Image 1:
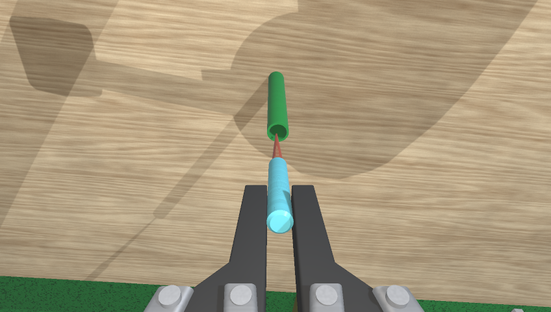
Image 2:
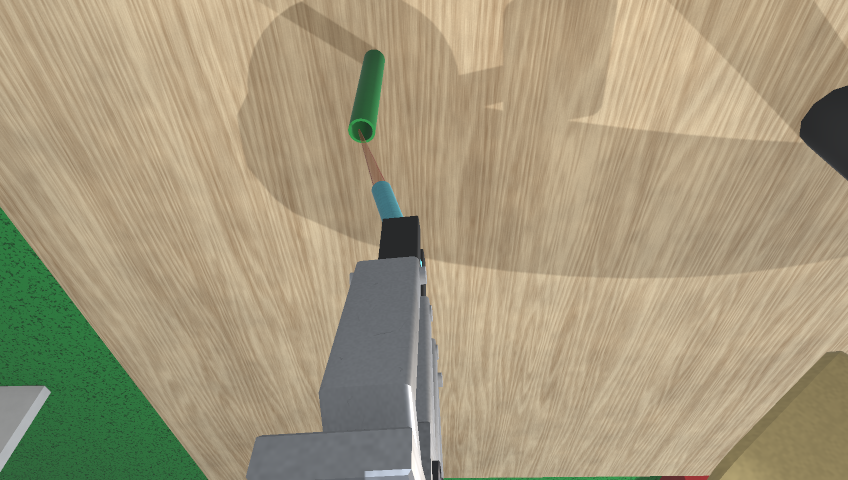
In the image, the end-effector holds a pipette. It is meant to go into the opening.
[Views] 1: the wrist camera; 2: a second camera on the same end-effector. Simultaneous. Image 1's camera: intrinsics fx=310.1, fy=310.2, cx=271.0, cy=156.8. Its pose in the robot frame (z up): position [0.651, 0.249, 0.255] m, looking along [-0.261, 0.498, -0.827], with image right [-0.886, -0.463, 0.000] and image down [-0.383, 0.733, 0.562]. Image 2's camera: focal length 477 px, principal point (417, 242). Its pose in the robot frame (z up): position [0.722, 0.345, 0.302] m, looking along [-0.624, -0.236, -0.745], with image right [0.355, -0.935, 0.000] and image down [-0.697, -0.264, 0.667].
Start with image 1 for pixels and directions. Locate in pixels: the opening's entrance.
(277, 132)

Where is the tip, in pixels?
(276, 134)

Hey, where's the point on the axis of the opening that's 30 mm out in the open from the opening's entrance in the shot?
(278, 160)

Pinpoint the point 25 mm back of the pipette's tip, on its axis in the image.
(276, 146)

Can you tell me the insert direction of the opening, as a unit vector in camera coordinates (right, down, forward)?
[0.00, -0.56, 0.83]

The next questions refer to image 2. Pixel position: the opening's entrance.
(361, 131)

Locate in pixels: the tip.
(358, 129)

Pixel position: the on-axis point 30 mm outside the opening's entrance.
(355, 164)

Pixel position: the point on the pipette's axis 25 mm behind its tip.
(368, 154)

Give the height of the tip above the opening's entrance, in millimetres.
0

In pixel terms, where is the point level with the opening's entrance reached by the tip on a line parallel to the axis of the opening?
(358, 129)

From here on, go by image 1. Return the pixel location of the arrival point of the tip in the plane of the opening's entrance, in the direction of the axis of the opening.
(276, 134)

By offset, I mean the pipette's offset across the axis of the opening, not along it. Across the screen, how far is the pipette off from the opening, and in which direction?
1 mm to the left

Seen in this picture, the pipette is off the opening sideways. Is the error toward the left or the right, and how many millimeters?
Toward the left, 1 mm

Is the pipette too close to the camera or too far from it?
Too far

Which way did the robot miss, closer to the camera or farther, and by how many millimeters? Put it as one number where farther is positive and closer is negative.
+1 mm

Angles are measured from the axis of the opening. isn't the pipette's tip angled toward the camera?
no

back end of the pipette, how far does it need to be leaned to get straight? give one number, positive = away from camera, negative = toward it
+15°

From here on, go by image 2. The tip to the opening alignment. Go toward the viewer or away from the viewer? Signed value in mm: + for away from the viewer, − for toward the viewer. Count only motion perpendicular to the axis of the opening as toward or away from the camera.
0
